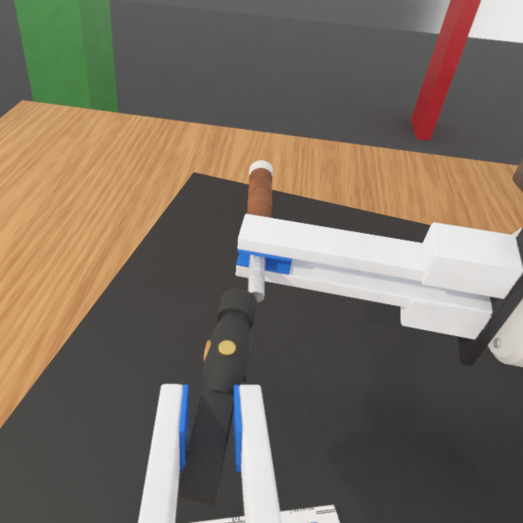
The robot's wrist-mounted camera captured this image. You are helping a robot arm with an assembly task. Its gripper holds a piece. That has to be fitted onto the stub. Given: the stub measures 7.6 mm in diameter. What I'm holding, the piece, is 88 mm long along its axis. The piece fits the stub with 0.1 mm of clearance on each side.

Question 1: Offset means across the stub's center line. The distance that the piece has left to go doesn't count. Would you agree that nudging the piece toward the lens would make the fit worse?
No

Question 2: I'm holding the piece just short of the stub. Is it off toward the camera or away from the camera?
It's off away from the camera.

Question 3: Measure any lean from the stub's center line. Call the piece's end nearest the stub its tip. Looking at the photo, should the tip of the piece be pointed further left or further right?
It should be pointed further left.

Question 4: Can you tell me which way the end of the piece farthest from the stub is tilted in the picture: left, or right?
Left

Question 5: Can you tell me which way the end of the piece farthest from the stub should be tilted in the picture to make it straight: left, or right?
Right

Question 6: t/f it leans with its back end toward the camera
true

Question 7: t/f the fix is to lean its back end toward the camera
false

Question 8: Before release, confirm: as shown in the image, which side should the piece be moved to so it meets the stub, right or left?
Right

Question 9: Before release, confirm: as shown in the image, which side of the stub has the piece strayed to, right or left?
Left

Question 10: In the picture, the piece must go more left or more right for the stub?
More right
